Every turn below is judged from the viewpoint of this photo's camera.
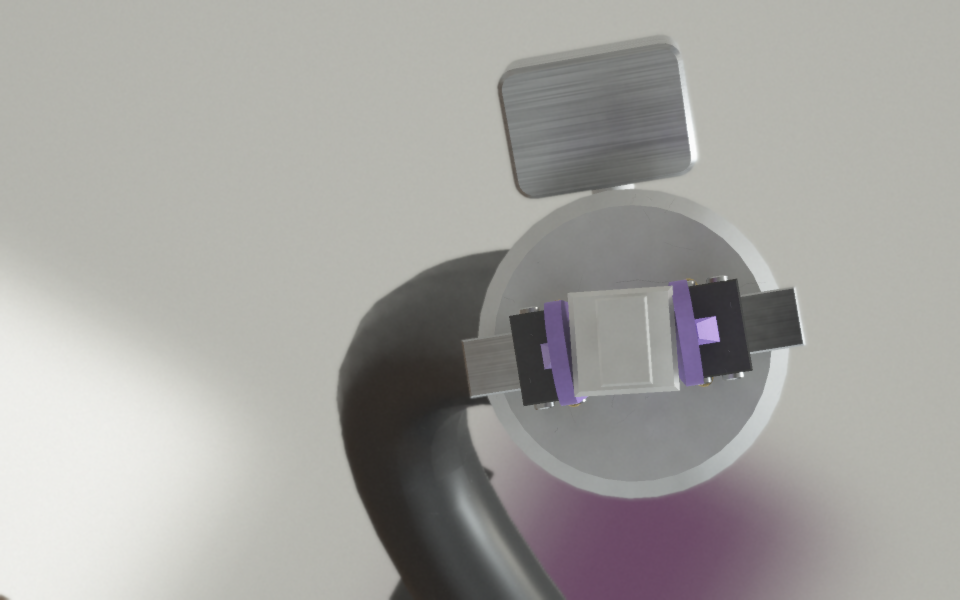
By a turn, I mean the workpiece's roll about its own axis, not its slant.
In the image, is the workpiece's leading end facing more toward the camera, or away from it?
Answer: toward
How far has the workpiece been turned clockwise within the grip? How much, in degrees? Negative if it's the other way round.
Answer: 5
